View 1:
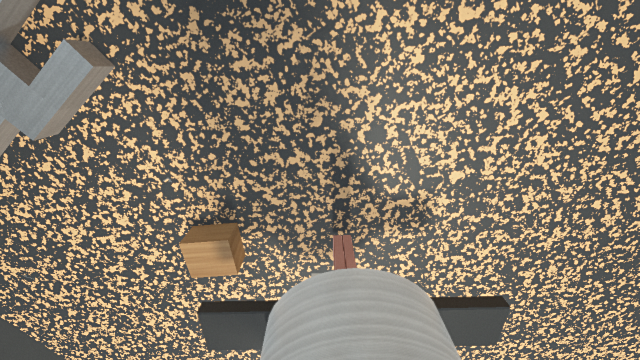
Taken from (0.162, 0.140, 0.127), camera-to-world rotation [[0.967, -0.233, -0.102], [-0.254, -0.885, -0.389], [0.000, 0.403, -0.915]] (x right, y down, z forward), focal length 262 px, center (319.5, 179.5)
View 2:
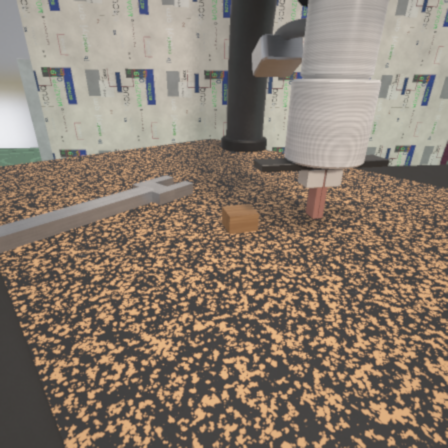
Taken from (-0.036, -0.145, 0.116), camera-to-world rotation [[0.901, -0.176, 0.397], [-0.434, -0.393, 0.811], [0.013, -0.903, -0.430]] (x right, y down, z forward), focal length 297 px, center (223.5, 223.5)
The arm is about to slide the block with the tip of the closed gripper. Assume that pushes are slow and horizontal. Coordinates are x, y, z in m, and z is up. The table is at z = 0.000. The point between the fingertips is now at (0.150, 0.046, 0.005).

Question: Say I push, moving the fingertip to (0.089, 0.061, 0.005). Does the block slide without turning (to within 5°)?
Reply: Yes.
